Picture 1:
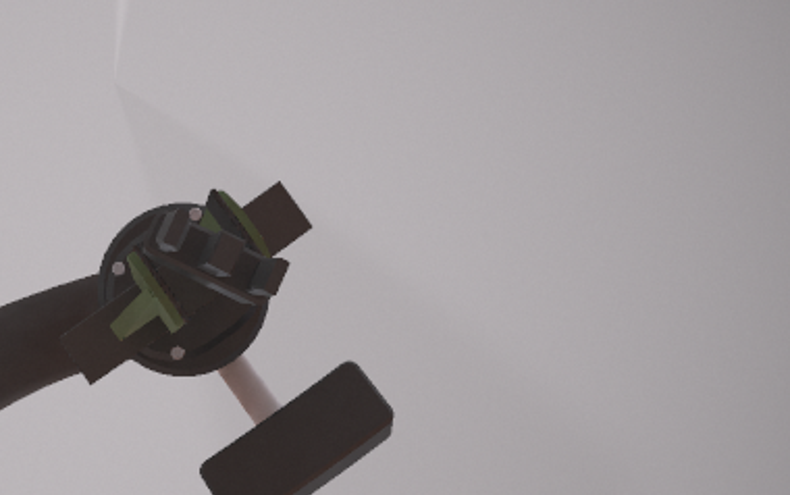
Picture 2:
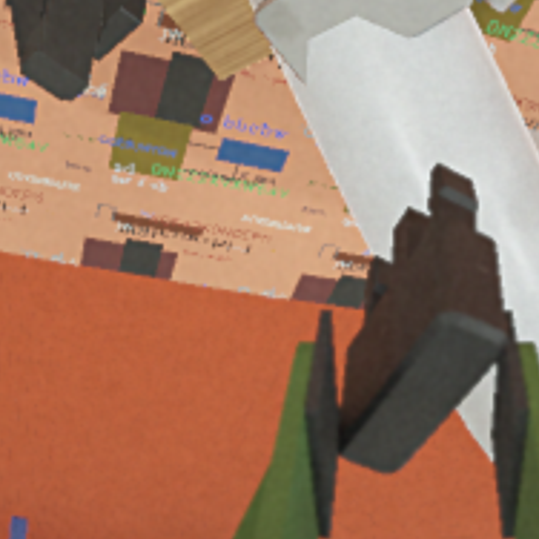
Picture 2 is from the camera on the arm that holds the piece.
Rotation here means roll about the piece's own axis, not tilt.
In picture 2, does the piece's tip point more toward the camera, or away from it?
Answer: Away
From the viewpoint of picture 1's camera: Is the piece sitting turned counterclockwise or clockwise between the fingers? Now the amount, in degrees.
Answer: Counterclockwise, 30°
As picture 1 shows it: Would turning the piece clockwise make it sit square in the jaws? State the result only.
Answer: Yes
